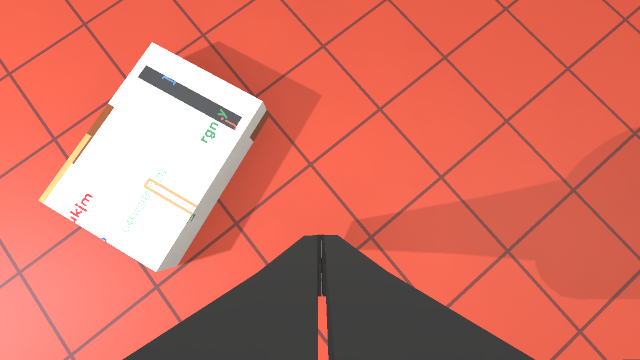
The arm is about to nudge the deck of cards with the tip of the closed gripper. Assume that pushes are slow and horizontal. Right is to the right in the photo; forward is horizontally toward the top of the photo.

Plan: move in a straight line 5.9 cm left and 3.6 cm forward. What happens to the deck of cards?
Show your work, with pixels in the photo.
The push goes from (321, 246) to (195, 169).
In the photo, it goes mostly left.
The center of mass is at (164, 154).
The push's line passes through the center of mass.
Pushing left, through the center of mass, slides it with almost no turn.
Answer: It slides along with almost no turn.
